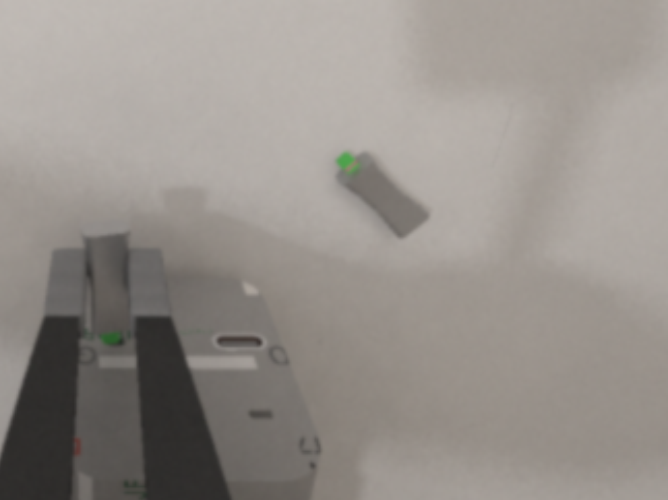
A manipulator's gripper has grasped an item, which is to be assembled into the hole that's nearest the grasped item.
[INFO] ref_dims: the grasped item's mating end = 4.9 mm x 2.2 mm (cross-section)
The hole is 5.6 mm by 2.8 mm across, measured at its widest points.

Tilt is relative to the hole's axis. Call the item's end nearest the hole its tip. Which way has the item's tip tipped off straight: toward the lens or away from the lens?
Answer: Toward the lens, by 3°.

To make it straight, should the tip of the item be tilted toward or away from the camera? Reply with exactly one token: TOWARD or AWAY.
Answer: AWAY

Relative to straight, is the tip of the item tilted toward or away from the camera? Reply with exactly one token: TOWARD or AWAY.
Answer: TOWARD

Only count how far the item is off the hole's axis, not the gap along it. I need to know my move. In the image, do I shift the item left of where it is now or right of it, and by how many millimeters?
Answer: Right of it, 1.5 mm

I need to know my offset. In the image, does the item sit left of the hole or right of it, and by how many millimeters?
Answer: Left of it, 1.5 mm

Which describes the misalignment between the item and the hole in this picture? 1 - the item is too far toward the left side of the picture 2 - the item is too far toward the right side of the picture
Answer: 1

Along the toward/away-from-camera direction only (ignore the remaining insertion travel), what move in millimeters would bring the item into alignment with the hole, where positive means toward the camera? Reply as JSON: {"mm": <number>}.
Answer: {"mm": -3.1}

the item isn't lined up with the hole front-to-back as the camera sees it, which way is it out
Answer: forward, toward the camera

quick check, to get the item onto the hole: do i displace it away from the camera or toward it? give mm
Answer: away from the camera, 3.1 mm

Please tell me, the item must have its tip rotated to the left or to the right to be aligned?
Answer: To the left.

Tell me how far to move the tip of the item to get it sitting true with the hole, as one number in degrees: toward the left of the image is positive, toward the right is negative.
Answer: 2°
